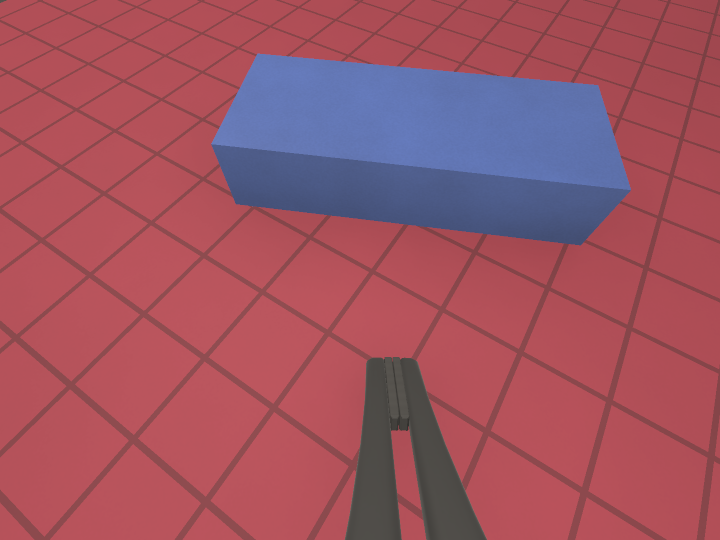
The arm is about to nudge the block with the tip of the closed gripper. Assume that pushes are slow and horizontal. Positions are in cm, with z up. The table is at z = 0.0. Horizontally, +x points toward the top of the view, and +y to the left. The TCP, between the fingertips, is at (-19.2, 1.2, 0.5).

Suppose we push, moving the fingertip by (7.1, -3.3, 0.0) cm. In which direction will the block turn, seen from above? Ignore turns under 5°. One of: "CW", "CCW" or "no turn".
CCW
